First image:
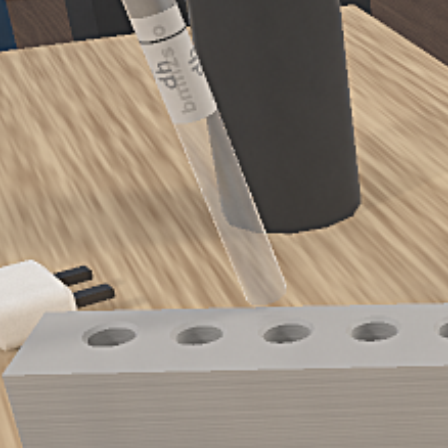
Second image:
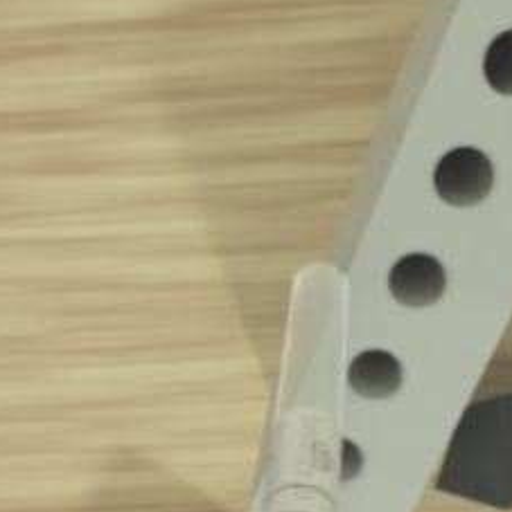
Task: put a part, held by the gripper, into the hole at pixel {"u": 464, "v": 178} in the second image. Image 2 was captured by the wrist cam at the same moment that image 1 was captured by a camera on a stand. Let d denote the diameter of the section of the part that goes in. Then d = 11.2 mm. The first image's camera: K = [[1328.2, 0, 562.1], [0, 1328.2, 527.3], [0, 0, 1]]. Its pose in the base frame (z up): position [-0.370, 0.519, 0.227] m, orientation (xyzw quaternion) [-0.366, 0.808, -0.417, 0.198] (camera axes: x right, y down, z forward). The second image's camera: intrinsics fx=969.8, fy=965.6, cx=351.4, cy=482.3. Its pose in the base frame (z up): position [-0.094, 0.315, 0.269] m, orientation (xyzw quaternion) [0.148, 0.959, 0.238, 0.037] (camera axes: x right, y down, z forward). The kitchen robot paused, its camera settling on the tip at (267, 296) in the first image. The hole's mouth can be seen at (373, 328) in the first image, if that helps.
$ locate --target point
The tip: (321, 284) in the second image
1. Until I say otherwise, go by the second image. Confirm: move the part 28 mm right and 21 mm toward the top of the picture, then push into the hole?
No. Tilt the part's back end 12.0 degrees toward the top of the picture, pivoting on its tip. Then make that move, and push it straight in.
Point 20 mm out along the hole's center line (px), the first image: (366, 255)
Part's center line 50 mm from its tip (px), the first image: (196, 117)
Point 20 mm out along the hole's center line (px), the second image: (475, 199)
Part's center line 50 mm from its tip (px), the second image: (307, 430)
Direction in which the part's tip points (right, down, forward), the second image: [0.02, -0.64, 0.77]
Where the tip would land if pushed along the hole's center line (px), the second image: (321, 282)
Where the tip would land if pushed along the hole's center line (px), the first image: (268, 300)
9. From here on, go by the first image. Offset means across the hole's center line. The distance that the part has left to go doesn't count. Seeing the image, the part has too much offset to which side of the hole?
The left
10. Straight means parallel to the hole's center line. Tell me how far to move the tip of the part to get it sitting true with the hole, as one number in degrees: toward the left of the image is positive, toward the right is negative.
12.0°
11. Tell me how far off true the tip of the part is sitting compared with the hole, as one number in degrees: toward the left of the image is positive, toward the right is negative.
-12.0°
